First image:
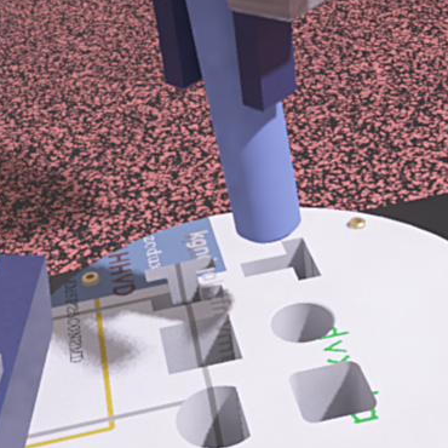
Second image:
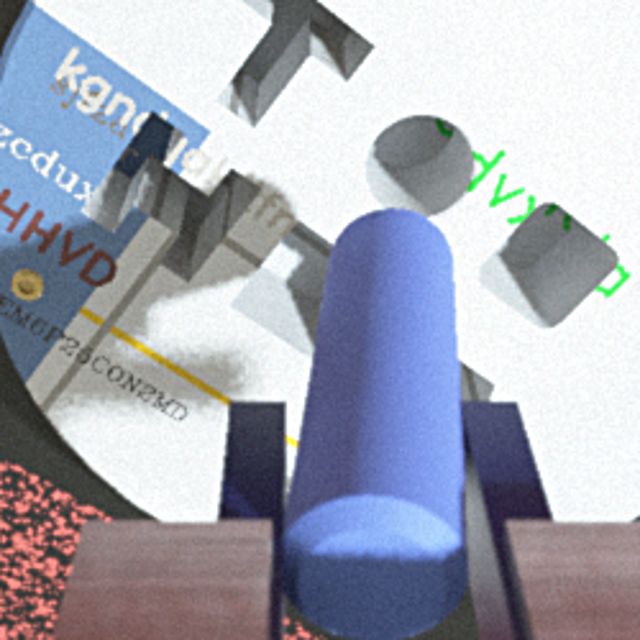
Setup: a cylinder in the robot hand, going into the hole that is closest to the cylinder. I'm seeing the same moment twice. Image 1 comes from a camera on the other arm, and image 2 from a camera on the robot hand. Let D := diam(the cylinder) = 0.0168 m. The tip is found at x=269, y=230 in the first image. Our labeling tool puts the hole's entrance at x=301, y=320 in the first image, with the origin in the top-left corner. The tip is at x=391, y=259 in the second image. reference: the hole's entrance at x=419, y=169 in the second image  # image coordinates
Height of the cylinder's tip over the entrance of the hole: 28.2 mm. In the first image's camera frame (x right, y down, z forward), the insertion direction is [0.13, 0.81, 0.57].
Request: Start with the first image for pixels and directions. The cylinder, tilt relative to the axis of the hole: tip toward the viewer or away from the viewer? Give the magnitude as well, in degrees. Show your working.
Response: If it were straight, the cylinder would be seen about 56° from end-on
It's seen about 60° from end-on
Its back end leans 60 - 56 = 4° away from the viewer, so its tip points toward the viewer
So: 4° toward
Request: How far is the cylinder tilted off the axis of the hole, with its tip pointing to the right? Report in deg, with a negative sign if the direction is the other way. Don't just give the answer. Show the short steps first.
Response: Tip at x=269, y=230
50 mm back along its center line: x=232, y=39
If it were straight, that would be at x=248, y=42
The difference has a component of 16.0 px to the left
At about 4.51 px/mm, that's 16.0 / 4.51 = 3.5 mm
Its back end leans asin(3.5 / 50) = 4° that way, so its tip points to the right
So: 4
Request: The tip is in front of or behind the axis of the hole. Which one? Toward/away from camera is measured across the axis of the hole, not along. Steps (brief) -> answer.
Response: The first image: tip at x=269, y=230, hole at x=301, y=320
The second image: tip at x=391, y=259, hole at x=419, y=169
Let g be the gap along the axis, d the offset away from the first image's camera, and s the offset to the right in the first image
s ≈ -6.0 mm
In the first image it looks 23.3 mm out along the axis: 0.77 g + 0.64 d + 0.01 s = 23.3
In the second image it looks 10.7 mm out along the axis: 0.37 g - 0.84 d - 0.4 s = 10.7
Solving: g = 28.2 mm, d = 2.5 mm
So: behind
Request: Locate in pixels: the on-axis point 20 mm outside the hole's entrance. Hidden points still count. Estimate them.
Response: x=296, y=260
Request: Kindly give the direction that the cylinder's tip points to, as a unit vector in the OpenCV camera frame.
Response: [0.20, 0.84, 0.51]
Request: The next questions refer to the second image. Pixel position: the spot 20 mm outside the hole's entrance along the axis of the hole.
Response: x=431, y=220
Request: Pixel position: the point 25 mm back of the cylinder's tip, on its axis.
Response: x=385, y=352
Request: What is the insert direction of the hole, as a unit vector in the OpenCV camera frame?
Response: [0.00, -0.54, 0.84]
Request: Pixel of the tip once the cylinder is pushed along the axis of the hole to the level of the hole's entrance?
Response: x=379, y=182
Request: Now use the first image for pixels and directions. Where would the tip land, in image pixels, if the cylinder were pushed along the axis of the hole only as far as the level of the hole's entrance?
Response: x=279, y=317
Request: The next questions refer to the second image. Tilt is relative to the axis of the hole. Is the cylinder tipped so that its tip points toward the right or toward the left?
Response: Its tip points toward the right.
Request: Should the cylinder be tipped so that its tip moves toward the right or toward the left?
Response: Its tip should move toward the left.
